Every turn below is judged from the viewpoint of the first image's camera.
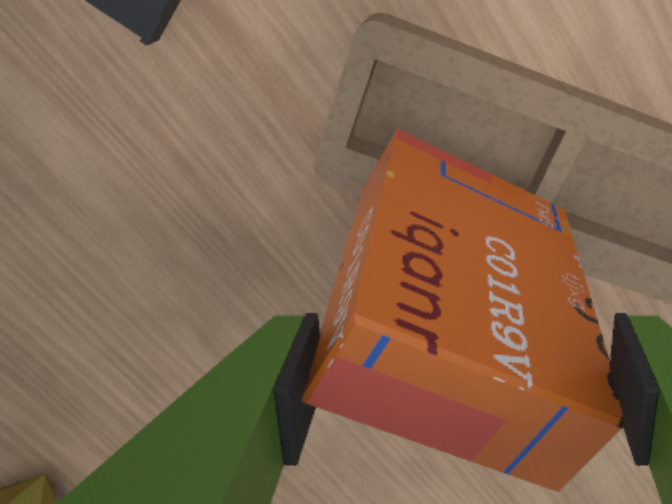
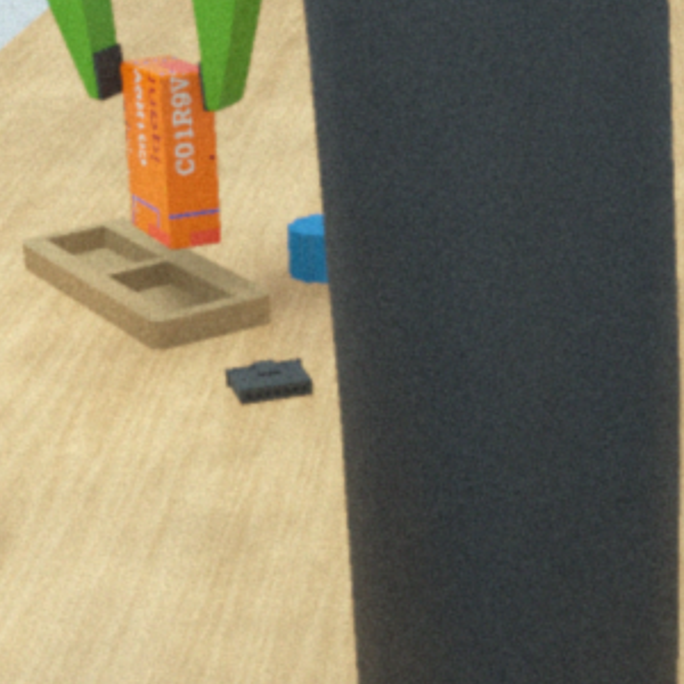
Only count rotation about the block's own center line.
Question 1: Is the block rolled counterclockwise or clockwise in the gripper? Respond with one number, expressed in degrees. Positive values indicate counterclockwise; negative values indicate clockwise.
-29
